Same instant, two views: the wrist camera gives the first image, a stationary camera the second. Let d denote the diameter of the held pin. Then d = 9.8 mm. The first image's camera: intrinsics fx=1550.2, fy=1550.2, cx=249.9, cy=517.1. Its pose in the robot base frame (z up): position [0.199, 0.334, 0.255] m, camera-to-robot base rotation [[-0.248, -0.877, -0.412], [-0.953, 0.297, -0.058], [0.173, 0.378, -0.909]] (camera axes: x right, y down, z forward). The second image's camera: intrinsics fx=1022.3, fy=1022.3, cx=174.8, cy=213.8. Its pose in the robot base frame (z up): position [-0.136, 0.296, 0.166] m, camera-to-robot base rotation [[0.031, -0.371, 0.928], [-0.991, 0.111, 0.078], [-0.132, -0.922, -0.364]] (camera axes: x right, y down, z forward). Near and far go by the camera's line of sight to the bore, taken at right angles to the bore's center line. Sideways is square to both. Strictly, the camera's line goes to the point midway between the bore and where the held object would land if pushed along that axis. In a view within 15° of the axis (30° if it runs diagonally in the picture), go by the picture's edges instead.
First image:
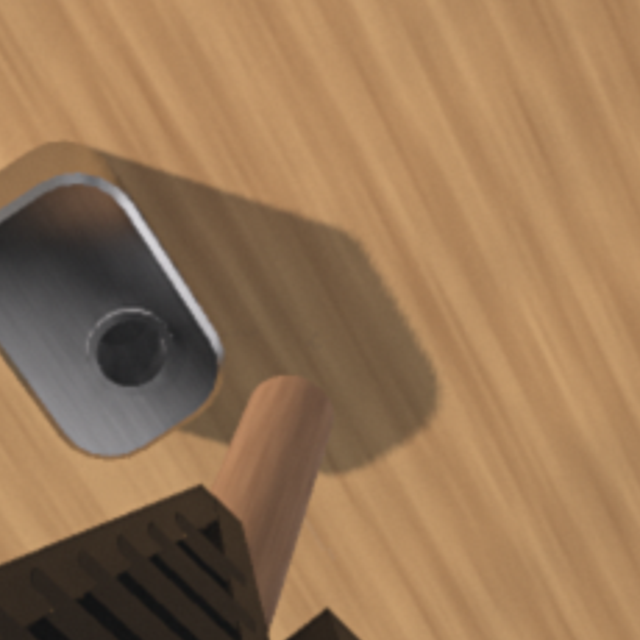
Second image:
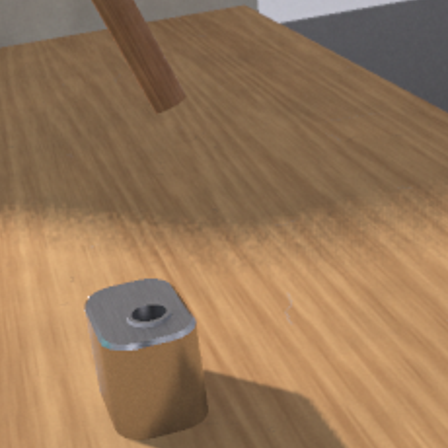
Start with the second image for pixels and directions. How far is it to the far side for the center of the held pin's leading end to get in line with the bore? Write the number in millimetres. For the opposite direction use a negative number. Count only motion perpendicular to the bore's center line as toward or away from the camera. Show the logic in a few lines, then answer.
The second image: tip at (170,103), bore at (148,312)
The first image: tip at (290,415), bore at (131,354)
Let g be the gap along the axis, d the offset away from the second image's camera, and s the offset to the right in the second image
s ≈ 14.8 mm
In the second image it looks 55.4 mm out along the axis: 0.89 g + 0.45 d - 0.01 s = 55.4
In the first image it looks 12.5 mm out along the axis: 0.3 g - 0.95 d - 0.05 s = 12.5
Solving: g = 59.9 mm, d = 5.0 mm
Answer: -5.0

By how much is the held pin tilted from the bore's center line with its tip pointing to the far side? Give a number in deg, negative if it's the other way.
-2

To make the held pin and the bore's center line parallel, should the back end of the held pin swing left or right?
right

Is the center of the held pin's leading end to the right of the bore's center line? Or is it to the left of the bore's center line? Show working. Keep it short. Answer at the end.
Tip at (170,103), bore at (148,312)
Gap along the axis ≈ 59.8 mm
Pushed straight in, it lands at (197,298)
Its miss has a component of 50.2 px right
Scale that way ≈ 3.41 px/mm
Offset = 50.2 / 3.41 = 14.7 mm
Answer: right
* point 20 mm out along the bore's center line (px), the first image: (146,395)
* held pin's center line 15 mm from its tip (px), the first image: (268,474)
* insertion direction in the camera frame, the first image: [-0.17, -0.38, 0.91]
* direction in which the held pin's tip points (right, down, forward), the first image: [0.17, -0.47, 0.87]
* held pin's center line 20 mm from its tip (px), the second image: (134,40)
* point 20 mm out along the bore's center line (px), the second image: (138,250)
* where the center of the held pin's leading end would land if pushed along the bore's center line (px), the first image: (210,286)
